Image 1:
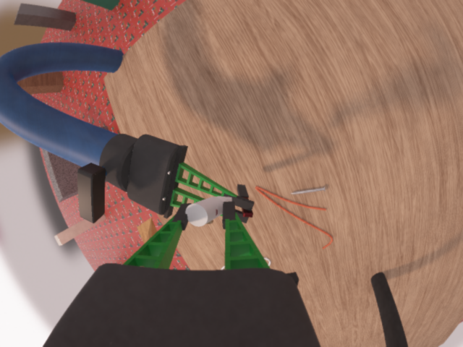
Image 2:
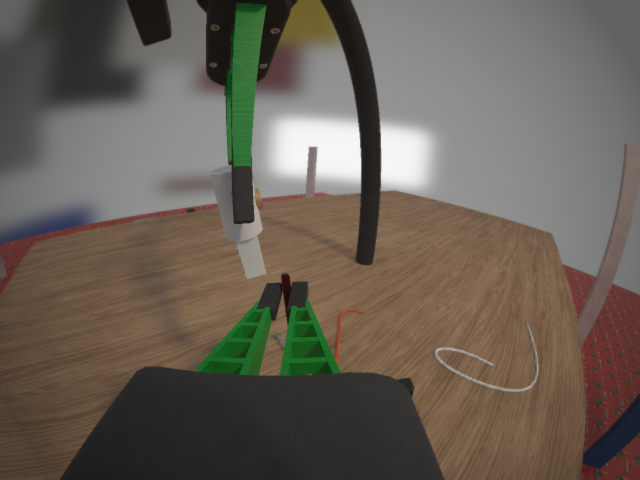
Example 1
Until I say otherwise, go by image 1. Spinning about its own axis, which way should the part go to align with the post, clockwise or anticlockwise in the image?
It should go clockwise.

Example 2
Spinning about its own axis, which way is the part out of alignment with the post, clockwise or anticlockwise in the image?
It's out anticlockwise.

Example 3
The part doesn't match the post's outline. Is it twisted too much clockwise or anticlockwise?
anticlockwise

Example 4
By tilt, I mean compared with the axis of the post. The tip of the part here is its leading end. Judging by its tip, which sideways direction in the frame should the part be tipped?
Left

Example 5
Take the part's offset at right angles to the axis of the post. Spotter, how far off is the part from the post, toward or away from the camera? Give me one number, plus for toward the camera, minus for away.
+24 mm

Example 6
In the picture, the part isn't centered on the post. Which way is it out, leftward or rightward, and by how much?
Leftward, 23 mm

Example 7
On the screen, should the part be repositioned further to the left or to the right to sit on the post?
It should be repositioned further to the right.

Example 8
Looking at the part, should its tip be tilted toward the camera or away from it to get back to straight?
toward
